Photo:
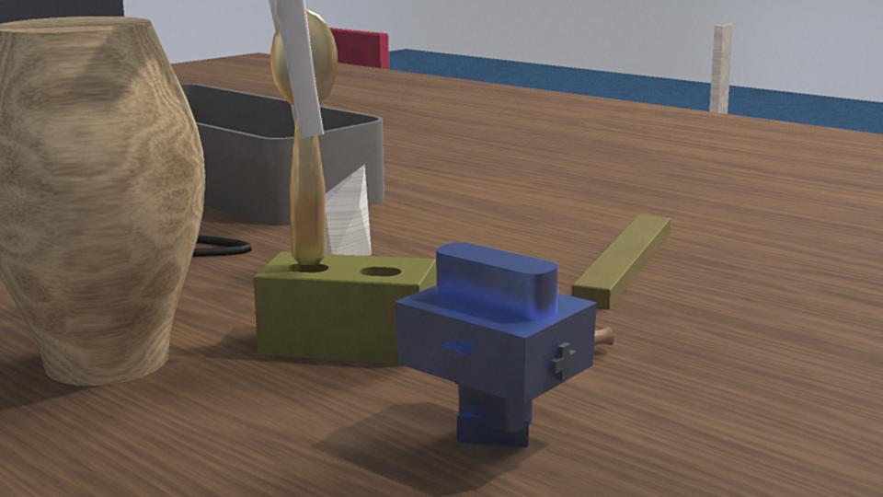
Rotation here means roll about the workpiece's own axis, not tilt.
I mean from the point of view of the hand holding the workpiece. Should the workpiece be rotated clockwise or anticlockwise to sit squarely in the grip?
anticlockwise

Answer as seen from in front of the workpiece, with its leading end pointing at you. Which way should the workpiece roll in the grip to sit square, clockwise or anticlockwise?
clockwise
